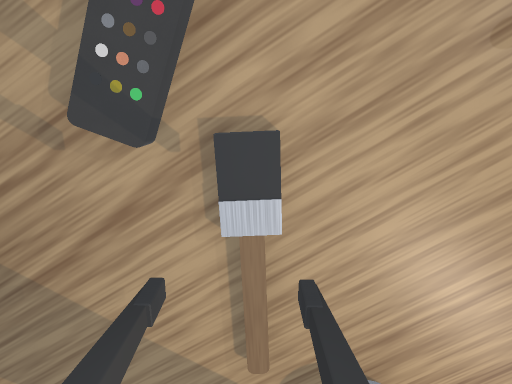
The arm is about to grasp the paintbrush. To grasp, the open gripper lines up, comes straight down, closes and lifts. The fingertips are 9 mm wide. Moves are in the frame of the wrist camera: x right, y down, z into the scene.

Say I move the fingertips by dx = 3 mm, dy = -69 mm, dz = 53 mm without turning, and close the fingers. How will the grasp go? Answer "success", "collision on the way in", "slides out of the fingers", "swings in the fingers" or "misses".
success

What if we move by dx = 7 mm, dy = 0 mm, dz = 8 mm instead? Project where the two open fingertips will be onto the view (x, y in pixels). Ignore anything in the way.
[184, 282] and [310, 284]

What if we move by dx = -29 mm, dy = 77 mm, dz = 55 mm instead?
[149, 374] and [243, 375]

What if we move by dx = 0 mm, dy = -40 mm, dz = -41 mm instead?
[128, 209] and [315, 211]
